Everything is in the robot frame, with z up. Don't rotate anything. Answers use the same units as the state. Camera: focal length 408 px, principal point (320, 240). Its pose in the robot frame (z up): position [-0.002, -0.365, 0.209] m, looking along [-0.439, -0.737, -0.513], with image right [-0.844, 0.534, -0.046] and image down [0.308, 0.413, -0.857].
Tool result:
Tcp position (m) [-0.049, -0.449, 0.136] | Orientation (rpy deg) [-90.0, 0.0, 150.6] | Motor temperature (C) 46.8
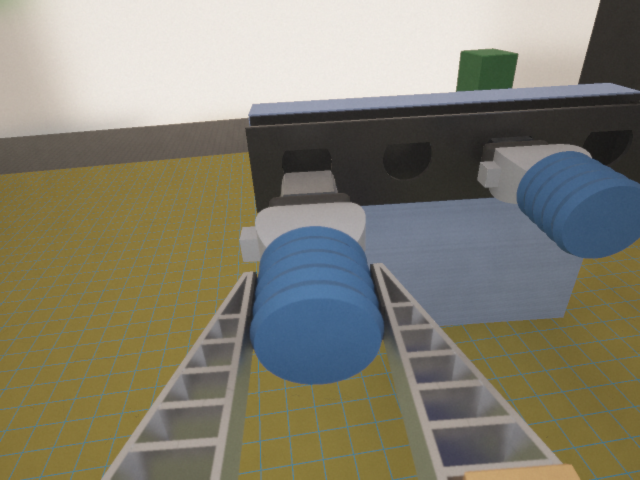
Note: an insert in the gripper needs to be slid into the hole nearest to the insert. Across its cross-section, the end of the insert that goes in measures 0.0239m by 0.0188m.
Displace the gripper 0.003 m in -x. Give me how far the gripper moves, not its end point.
[-0.003, 0.000, 0.000]
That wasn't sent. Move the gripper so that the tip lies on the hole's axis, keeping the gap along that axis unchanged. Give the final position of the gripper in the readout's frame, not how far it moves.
[-0.049, -0.449, 0.136]
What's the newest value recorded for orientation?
[-90.0, 0.0, 150.6]
